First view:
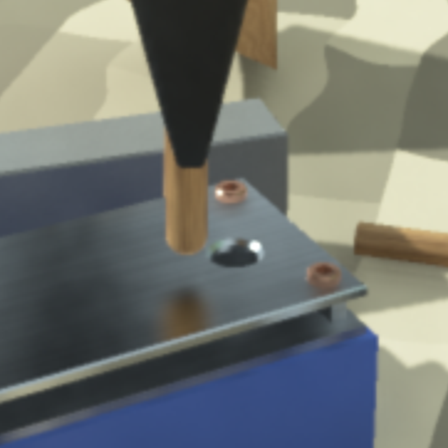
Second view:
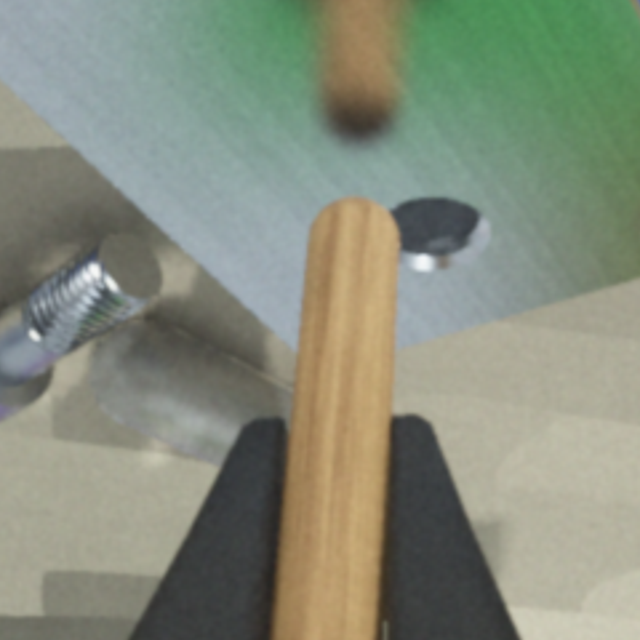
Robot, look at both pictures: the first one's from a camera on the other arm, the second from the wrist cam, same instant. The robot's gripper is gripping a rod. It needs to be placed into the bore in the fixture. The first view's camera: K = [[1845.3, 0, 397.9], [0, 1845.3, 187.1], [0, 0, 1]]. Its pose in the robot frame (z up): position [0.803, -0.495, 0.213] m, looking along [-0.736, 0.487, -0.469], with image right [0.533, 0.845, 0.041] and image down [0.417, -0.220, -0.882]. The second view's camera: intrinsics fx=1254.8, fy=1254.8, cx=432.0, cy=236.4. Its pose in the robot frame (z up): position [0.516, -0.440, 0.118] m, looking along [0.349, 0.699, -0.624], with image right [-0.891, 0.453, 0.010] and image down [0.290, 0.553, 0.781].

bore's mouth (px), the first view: (235, 253)
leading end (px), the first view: (186, 252)
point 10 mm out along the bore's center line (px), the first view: (235, 202)
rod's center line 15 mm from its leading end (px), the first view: (186, 175)
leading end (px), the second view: (355, 207)
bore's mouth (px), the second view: (432, 234)
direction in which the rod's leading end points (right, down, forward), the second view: [0.01, -0.79, 0.62]
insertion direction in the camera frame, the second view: [-0.01, -0.78, 0.62]
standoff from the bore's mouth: 3.8 mm
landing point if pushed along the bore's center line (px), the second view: (357, 171)
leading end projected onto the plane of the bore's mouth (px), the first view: (187, 271)

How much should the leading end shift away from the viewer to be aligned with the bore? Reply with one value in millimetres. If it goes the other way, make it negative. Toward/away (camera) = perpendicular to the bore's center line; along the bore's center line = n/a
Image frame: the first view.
6.1

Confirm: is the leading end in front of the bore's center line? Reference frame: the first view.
yes

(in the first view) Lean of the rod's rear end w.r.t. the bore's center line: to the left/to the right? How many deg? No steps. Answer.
0°

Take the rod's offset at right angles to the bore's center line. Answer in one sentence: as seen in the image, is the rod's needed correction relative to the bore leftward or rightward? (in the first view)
Its needed correction is rightward.

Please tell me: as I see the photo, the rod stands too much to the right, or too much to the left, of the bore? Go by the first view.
Too much to the left

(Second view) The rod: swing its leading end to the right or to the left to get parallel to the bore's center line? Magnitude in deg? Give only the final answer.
left, 1°
